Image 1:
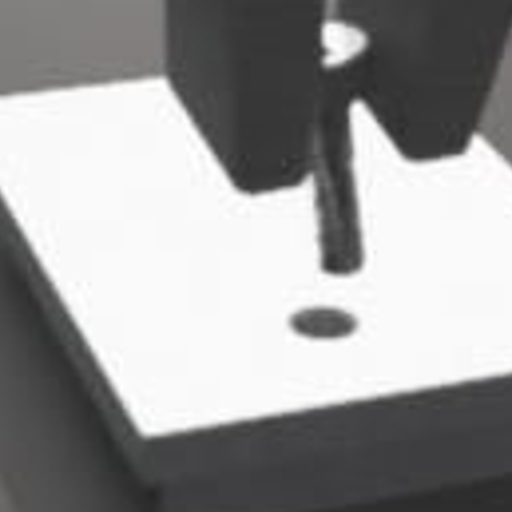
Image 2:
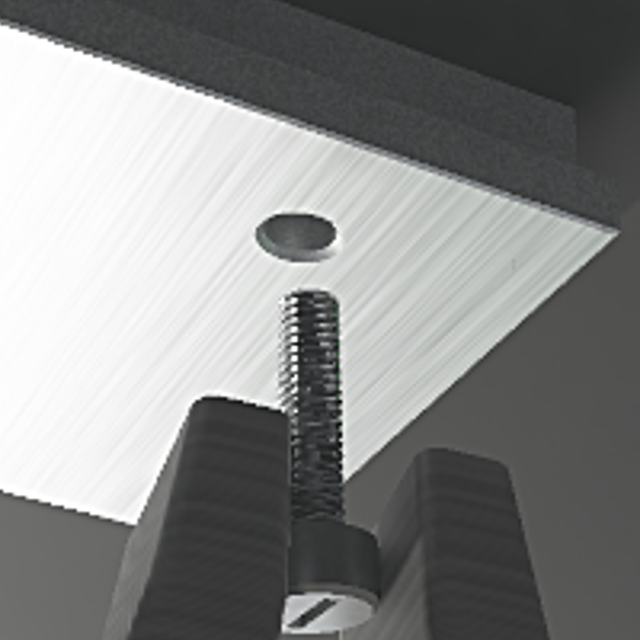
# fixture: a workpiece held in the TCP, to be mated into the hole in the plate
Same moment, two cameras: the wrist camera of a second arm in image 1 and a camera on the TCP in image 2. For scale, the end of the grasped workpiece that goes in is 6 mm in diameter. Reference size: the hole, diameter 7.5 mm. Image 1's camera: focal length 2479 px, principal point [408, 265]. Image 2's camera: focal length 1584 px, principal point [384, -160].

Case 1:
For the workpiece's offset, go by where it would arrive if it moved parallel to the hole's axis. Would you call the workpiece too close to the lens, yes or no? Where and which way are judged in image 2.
Yes
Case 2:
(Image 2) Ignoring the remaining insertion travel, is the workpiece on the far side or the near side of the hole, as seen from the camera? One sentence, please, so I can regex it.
It is on the near side.
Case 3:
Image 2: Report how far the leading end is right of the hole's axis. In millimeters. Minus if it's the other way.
1.5
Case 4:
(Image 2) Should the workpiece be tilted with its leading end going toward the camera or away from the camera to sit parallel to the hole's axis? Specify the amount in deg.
away, 4 degrees
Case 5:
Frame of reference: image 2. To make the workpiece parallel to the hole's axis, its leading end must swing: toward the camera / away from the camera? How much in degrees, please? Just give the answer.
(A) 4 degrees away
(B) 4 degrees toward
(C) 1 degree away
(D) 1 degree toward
A
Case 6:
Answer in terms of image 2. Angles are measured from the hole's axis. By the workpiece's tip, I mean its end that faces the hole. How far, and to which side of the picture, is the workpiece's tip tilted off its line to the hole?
6° to the left
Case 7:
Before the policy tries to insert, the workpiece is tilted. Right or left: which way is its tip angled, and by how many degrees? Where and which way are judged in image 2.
Left, 6 degrees
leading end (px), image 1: [342, 266]
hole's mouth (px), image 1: [323, 322]
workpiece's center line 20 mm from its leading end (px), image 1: [325, 108]
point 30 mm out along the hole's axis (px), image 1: [331, 89]
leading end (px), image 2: [308, 302]
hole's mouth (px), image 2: [299, 238]
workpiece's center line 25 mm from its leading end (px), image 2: [311, 579]
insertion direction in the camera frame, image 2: [0.05, -0.68, 0.73]
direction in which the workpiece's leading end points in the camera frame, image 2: [-0.04, -0.73, 0.68]
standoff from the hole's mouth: 9.8 mm
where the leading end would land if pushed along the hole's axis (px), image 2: [317, 214]
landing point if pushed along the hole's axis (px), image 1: [340, 341]
